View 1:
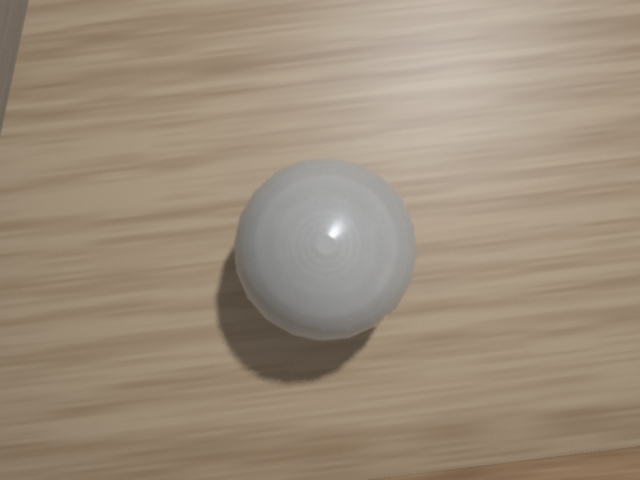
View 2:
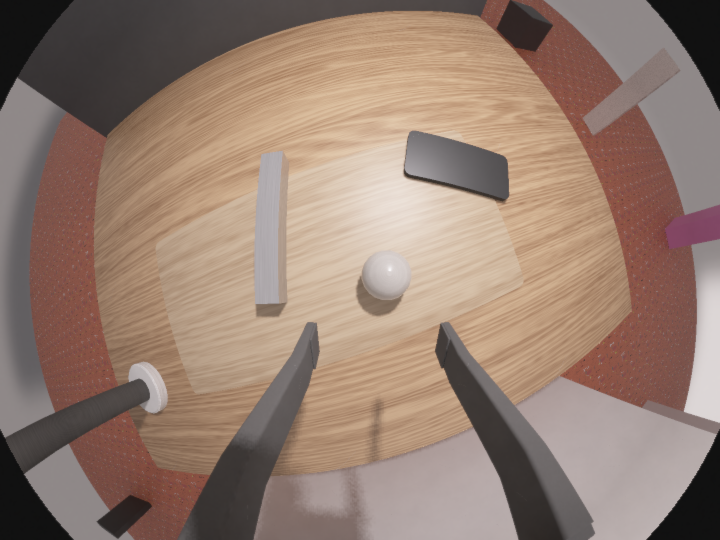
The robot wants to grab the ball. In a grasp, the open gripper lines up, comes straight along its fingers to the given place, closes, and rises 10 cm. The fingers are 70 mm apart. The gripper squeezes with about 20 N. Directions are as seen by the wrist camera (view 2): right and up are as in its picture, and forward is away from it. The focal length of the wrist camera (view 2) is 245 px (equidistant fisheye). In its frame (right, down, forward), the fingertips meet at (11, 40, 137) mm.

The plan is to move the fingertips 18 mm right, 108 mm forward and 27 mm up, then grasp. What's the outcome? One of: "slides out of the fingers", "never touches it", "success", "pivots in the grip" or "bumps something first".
slides out of the fingers

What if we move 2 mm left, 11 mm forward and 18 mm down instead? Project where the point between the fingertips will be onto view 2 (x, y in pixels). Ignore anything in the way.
(373, 360)

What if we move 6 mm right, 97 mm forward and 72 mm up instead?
(377, 236)

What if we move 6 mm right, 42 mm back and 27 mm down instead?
(397, 419)

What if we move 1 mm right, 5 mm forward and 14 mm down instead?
(379, 357)

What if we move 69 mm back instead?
(395, 399)

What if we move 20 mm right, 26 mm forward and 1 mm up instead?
(404, 325)

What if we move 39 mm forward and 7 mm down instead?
(374, 333)

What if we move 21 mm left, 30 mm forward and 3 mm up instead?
(345, 323)
